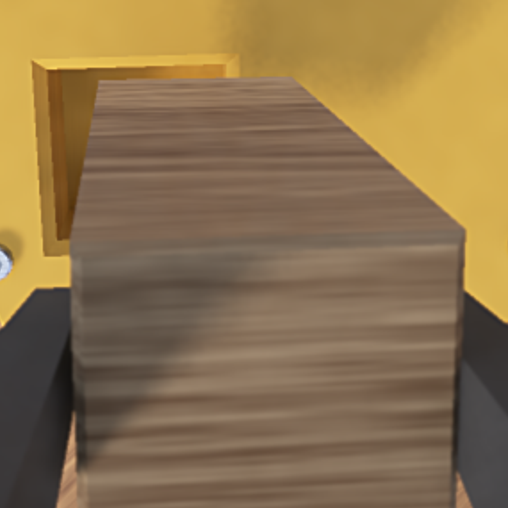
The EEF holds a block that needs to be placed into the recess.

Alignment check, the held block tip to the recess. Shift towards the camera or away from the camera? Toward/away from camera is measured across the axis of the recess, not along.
Away
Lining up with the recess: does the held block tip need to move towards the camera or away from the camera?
Away
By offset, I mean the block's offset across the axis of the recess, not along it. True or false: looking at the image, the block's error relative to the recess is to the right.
True
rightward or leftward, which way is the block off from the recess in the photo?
rightward
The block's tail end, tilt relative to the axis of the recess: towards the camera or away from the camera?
Towards
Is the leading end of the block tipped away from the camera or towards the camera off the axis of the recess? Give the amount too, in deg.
Away, 2.1°
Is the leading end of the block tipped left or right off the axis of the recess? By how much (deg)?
Left, 3.6°
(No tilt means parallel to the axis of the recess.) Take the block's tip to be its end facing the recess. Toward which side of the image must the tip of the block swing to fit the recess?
Right
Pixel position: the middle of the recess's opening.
(139, 156)
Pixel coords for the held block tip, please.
(196, 170)
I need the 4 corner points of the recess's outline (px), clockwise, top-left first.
(44, 71), (226, 66), (231, 239), (55, 244)
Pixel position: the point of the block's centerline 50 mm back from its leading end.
(237, 310)
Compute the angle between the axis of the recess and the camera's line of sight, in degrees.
16.0°
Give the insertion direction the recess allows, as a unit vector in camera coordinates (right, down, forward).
[-0.01, -0.18, 0.98]
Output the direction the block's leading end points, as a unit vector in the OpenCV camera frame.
[-0.07, -0.14, 0.99]
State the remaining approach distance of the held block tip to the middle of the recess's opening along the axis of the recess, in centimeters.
1.44 cm
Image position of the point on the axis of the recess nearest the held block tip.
(134, 184)
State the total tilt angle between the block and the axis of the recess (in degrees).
4.2°
